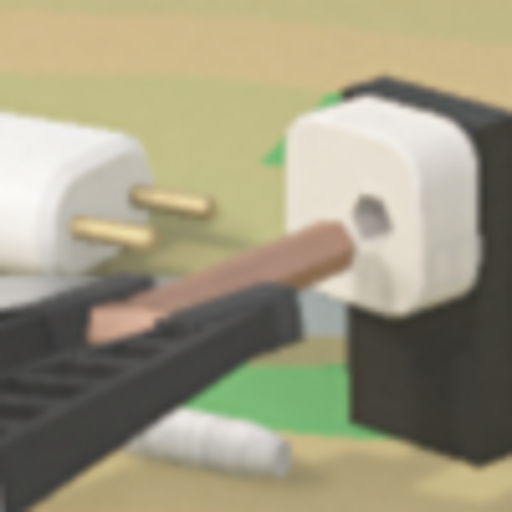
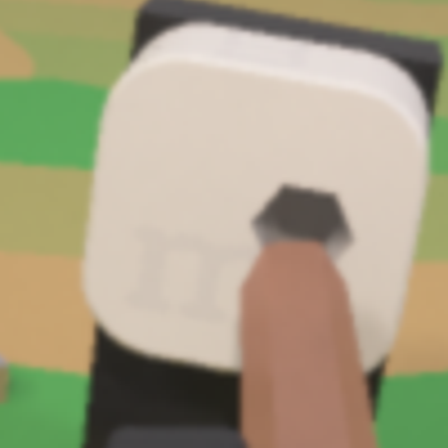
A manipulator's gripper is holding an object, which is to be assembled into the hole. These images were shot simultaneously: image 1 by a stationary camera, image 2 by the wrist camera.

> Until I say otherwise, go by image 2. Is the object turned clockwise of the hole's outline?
No.
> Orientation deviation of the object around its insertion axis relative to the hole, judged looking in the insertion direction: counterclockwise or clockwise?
counterclockwise
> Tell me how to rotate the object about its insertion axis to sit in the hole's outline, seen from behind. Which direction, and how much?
Clockwise, 11 degrees
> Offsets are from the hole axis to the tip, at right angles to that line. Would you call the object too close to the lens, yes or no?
No
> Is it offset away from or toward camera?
Away
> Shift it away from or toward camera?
Toward
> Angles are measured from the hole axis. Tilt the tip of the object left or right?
Right
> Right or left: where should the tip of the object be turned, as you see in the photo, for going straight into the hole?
right
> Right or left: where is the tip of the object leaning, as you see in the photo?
left
